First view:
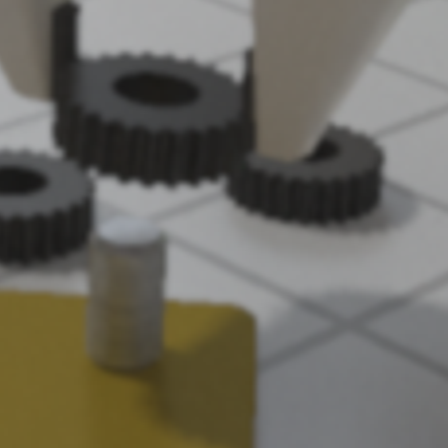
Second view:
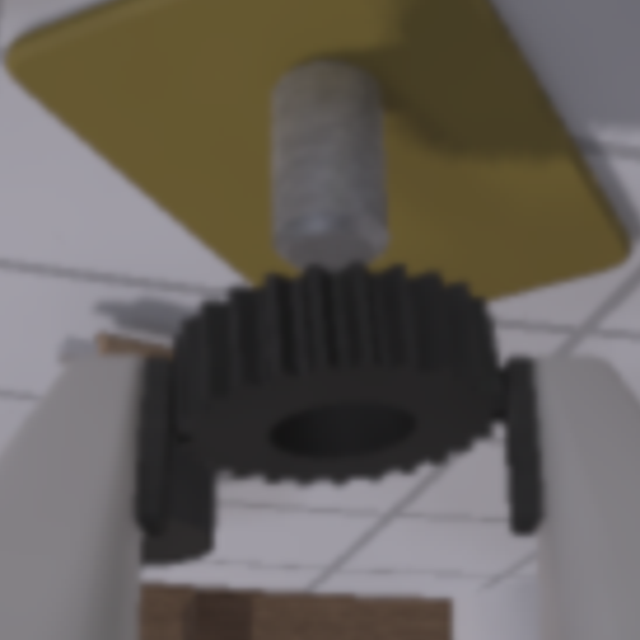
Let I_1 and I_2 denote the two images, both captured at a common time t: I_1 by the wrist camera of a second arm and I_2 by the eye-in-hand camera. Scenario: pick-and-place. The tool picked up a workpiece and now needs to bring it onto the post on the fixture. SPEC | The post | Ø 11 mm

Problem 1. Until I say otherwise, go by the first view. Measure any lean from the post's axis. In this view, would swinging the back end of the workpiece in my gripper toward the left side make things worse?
No
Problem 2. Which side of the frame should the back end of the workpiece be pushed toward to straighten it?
Left
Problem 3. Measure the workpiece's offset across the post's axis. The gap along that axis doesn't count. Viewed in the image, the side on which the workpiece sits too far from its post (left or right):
Right
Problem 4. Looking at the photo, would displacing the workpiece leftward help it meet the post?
Yes
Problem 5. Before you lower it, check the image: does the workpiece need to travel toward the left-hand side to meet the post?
Yes
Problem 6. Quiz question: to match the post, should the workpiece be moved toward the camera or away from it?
Toward it
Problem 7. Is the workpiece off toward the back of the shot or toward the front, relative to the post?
Toward the back
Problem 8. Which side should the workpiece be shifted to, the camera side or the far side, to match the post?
The camera side, 4.1 mm.
